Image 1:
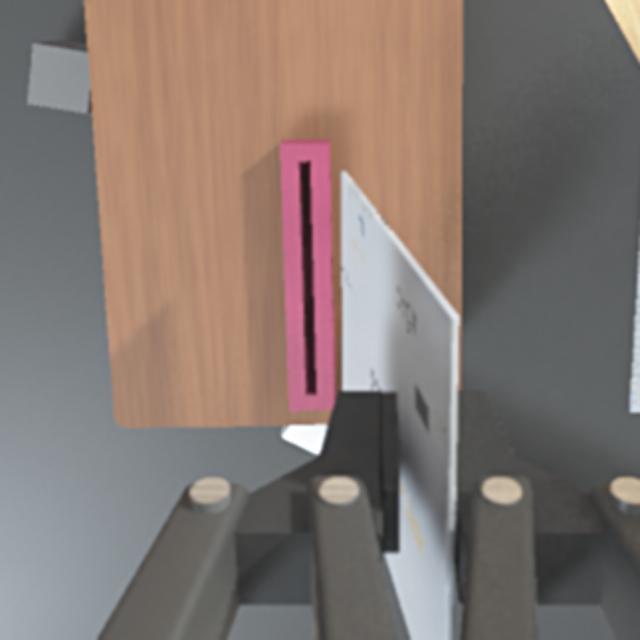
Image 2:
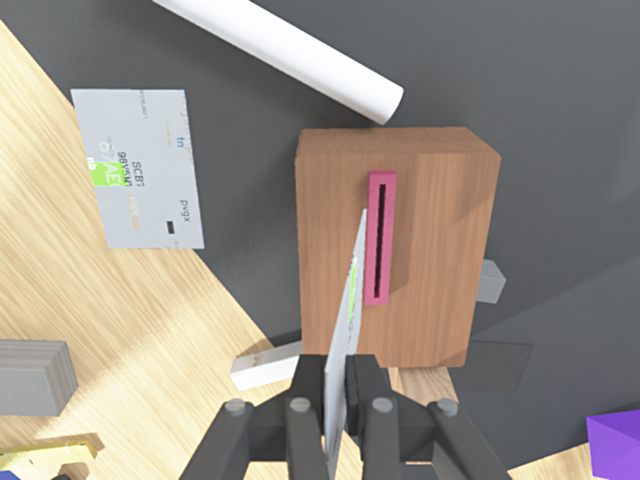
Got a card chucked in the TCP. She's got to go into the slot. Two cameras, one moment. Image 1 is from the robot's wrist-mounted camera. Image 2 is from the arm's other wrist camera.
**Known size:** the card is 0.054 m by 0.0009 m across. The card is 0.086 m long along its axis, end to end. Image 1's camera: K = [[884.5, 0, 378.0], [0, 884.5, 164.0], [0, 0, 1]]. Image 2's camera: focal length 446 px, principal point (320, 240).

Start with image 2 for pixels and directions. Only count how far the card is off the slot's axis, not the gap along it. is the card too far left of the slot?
yes
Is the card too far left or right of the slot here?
left
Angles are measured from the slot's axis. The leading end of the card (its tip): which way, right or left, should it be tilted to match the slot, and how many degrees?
Left, 10°
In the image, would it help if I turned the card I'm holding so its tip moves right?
No
